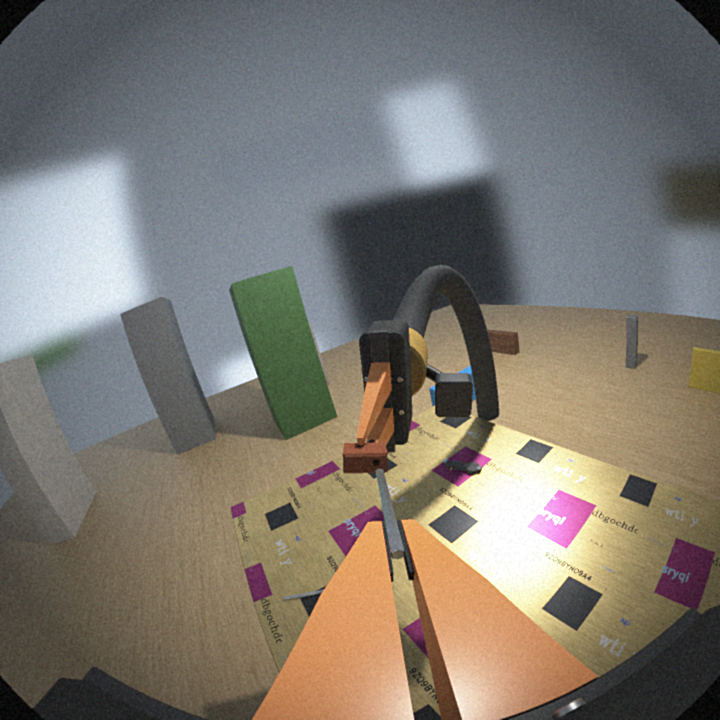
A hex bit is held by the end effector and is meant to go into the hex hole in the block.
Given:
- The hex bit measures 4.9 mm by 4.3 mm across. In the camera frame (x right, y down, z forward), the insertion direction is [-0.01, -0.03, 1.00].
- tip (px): (379, 472)
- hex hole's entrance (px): (376, 462)
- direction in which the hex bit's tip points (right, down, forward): [-0.02, -0.01, 1.00]
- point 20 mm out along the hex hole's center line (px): (378, 475)
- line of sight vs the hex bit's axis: 22.6°
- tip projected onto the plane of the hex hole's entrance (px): (376, 456)

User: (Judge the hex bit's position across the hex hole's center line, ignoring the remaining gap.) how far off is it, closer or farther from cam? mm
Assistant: closer, 4.1 mm

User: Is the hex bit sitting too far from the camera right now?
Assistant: No

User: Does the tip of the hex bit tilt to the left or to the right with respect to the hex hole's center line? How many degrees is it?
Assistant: 0.8° left

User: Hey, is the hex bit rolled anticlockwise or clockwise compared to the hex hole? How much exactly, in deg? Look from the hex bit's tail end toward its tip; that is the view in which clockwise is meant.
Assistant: Hard to tell from this view: probably between 28.0° clockwise and 4.0° anticlockwise. I'd look again from closer, or from another side.

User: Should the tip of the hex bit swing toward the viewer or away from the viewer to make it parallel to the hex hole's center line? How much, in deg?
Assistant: 0.9° toward

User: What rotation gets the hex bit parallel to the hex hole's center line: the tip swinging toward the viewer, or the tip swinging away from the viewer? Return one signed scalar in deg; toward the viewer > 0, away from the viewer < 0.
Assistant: +0.9
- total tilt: 1.2°
